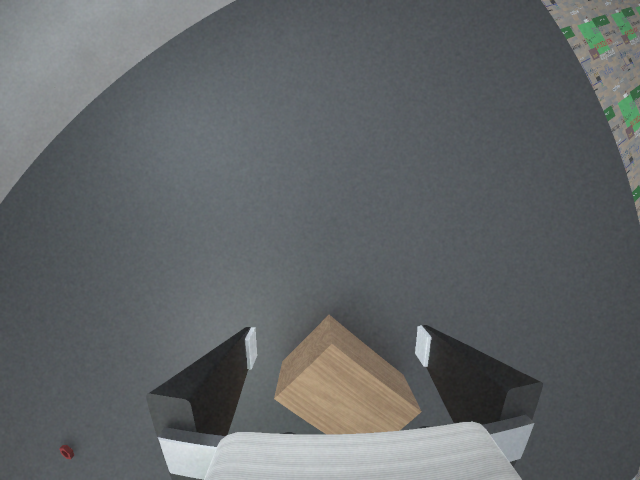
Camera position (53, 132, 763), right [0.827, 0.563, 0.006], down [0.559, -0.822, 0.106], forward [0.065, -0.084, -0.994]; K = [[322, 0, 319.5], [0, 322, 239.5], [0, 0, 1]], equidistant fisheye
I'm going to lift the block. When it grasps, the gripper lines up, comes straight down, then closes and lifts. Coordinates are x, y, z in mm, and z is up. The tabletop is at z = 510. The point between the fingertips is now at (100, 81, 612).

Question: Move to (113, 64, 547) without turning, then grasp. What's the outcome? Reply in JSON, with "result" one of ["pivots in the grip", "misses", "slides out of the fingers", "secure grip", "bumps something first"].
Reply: {"result": "slides out of the fingers"}

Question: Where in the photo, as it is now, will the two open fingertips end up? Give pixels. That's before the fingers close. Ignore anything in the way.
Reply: (275, 332) and (389, 331)

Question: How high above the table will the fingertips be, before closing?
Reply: 37 mm

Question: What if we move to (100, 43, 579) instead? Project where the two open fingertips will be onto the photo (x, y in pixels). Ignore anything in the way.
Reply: (235, 364) and (364, 365)

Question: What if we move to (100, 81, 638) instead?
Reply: (246, 365) and (432, 361)

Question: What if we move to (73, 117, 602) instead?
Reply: (251, 253) and (412, 253)

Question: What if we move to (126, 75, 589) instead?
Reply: (295, 356) and (430, 352)
